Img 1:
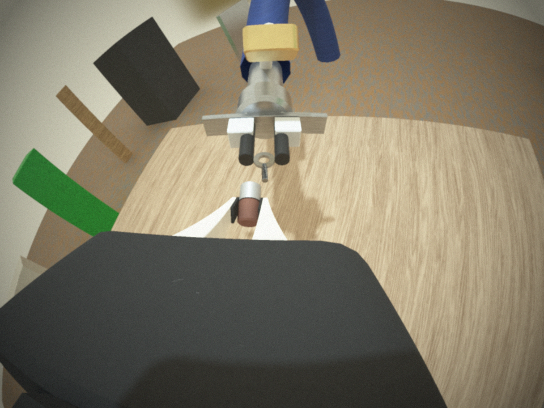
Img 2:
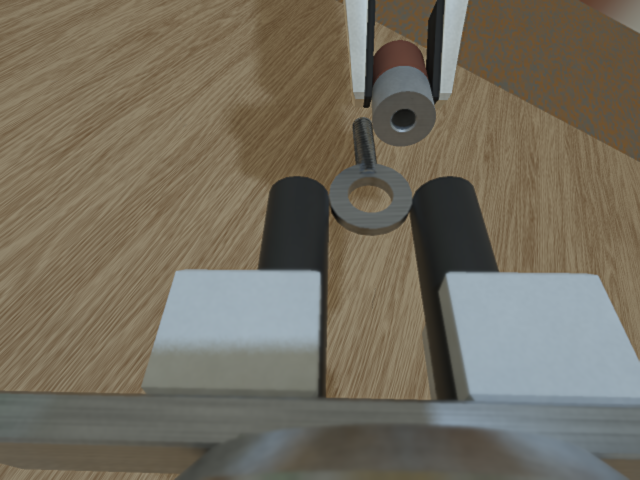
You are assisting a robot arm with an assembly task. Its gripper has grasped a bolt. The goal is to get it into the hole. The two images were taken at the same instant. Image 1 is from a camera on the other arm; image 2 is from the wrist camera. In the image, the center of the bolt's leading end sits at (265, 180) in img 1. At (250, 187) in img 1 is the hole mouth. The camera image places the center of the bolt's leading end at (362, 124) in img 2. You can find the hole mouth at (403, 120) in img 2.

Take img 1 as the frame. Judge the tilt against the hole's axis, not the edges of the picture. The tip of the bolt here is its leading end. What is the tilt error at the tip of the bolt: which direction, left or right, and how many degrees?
Right, 3.7°

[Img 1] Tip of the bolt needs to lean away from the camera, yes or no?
Yes

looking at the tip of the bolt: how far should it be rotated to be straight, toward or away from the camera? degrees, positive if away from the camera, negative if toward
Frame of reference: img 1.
+9.4°

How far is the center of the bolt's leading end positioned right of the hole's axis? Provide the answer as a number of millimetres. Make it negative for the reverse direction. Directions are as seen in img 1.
10.5

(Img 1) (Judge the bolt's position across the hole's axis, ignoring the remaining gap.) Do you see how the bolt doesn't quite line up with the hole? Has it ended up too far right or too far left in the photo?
It's ended up too far right.

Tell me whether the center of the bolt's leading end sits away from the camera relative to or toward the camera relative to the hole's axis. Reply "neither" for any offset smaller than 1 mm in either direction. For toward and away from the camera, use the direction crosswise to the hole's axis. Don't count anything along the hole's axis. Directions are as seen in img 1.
toward
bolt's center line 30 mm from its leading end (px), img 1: (263, 154)
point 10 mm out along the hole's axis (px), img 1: (251, 176)
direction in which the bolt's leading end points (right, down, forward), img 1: [0.05, 0.81, -0.59]
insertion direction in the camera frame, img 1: [-0.03, 0.89, -0.45]
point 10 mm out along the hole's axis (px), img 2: (406, 143)
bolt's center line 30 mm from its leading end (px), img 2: (372, 225)
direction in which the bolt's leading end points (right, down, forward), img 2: [-0.02, -0.85, 0.53]
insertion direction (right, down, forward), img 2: [0.07, -0.75, 0.65]
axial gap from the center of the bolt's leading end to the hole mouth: 4.8 mm
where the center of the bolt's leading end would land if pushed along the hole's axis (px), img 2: (362, 113)
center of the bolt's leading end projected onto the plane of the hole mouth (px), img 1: (264, 186)
